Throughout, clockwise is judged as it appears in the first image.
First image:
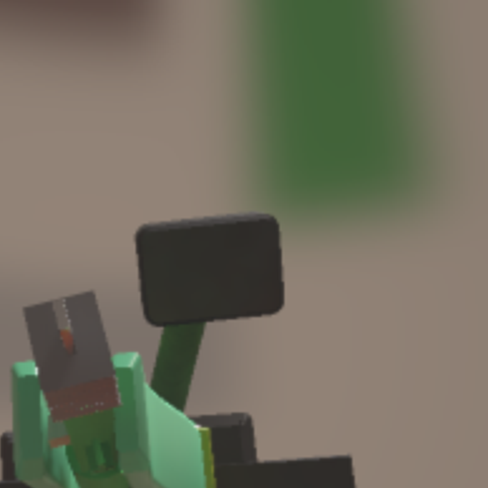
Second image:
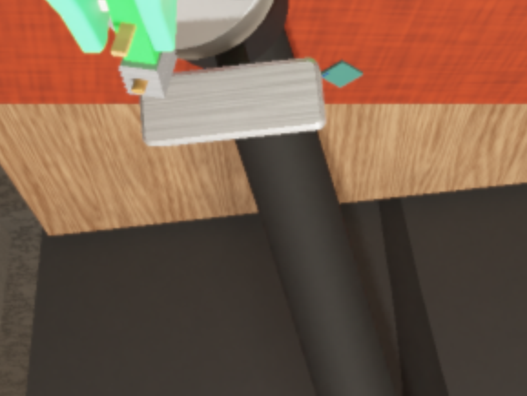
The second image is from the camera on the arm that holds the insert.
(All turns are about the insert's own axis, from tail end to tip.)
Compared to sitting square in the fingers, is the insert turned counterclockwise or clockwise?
Counterclockwise
